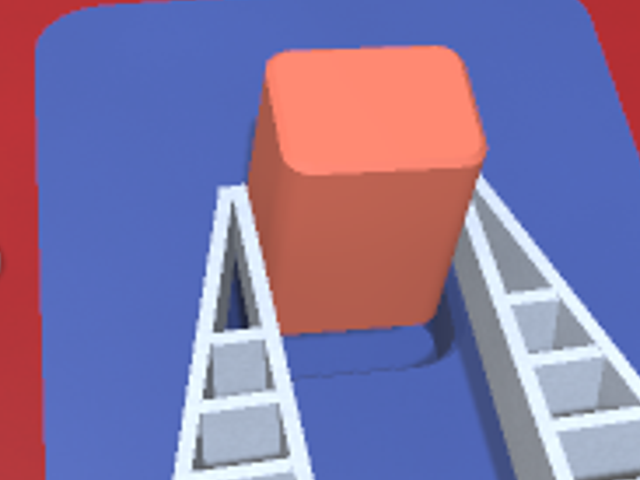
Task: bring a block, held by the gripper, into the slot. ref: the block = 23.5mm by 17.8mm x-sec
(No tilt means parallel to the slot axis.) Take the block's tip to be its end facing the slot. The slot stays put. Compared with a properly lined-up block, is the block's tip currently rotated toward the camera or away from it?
The tip is rotated 9° away from the camera.
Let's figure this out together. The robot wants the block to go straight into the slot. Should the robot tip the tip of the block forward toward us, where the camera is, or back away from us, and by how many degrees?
Forward toward us, 9 degrees.
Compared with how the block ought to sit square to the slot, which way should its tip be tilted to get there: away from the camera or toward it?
Toward it
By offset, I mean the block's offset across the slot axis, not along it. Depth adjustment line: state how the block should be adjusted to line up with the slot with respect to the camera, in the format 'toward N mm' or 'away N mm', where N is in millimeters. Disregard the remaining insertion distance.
away 4.0 mm
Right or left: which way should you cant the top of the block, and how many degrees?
Left, 7 degrees
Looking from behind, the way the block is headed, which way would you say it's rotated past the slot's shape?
Counterclockwise.
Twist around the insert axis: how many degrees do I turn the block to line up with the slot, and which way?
3°, clockwise
